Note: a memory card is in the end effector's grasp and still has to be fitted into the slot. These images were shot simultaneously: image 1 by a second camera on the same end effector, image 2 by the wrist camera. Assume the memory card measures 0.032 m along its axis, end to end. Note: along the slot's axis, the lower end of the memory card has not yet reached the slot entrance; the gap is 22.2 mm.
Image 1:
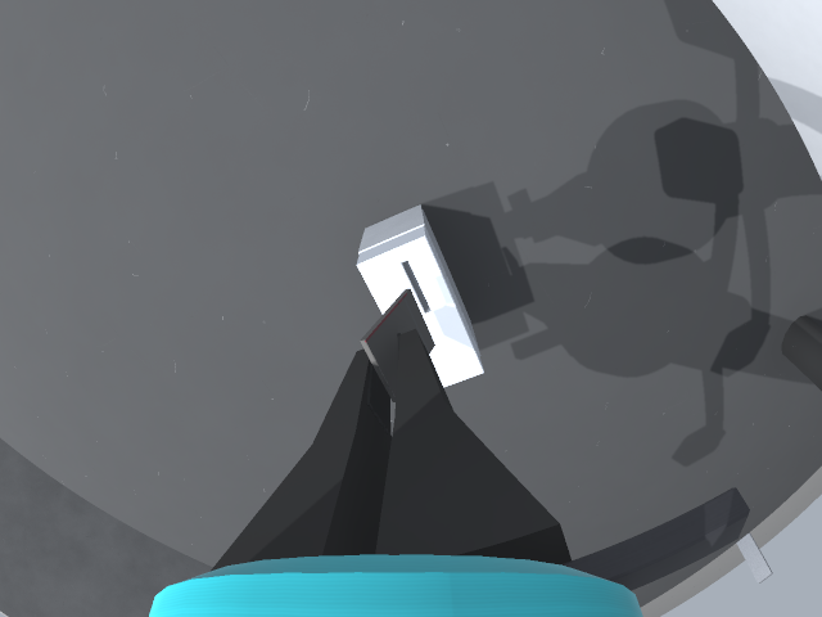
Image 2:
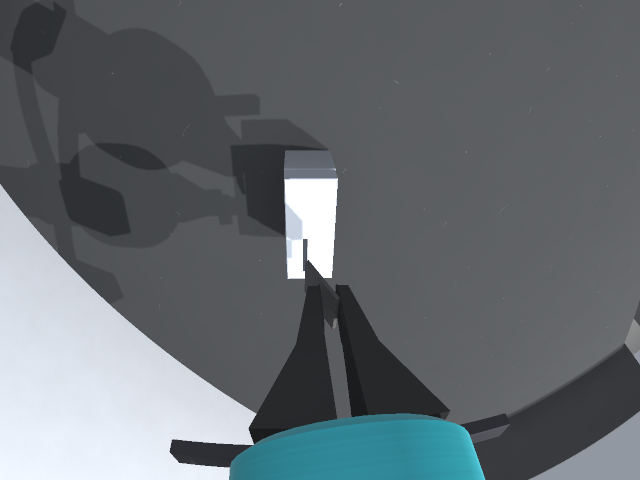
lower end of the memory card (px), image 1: (420, 317)
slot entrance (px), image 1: (417, 288)
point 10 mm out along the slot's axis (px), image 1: (417, 298)
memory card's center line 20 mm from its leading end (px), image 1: (396, 350)
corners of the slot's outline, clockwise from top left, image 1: (401, 263), (407, 260), (431, 311), (425, 313)
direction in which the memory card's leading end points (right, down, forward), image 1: [0.41, -0.51, 0.76]
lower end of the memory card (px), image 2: (306, 276)
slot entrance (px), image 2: (305, 255)
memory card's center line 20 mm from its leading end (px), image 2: (324, 299)
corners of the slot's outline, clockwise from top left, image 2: (302, 239), (307, 239), (306, 271), (302, 271)
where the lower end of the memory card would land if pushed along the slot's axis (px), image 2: (304, 253)
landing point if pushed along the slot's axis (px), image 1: (418, 291)

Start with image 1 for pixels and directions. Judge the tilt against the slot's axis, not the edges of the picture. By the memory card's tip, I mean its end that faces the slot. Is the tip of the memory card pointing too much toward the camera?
Yes

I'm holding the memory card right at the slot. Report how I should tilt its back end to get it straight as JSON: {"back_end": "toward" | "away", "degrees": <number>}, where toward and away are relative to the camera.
{"back_end": "toward", "degrees": 5}

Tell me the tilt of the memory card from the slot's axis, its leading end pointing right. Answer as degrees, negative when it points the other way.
26

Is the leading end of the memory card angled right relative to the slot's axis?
yes

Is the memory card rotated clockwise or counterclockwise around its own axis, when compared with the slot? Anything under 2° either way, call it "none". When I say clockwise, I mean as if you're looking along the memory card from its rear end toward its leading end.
none

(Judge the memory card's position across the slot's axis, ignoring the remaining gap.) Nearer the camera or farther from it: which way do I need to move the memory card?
Nearer the camera.

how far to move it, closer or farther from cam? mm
closer, 1.6 mm

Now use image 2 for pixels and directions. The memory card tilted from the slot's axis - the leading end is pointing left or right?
left

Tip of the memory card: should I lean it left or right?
Right.
